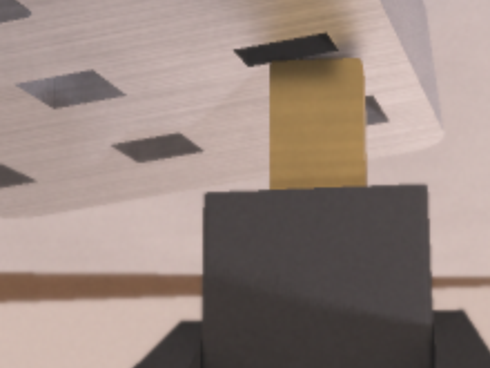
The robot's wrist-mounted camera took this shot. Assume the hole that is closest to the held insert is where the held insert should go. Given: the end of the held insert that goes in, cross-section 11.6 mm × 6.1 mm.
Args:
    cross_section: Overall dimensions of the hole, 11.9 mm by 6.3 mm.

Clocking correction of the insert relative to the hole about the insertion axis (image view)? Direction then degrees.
CCW 8.5 deg
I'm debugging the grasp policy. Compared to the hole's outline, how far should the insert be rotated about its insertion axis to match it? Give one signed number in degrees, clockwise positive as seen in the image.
-8.5°
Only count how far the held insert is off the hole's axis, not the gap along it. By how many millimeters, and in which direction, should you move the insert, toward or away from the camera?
5 mm toward the camera
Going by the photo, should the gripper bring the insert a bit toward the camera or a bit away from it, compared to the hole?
A bit toward the camera, 5 mm.
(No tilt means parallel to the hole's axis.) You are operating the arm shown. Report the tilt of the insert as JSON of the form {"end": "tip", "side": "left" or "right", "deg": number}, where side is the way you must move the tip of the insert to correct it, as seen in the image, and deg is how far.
{"end": "tip", "side": "left", "deg": 5.2}
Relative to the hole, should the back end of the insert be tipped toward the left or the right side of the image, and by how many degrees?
Toward the right side, 5.2 degrees
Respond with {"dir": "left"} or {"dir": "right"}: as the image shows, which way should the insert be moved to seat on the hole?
{"dir": "left"}
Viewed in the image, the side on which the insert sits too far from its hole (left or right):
Right
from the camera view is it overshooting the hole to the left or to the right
to the right
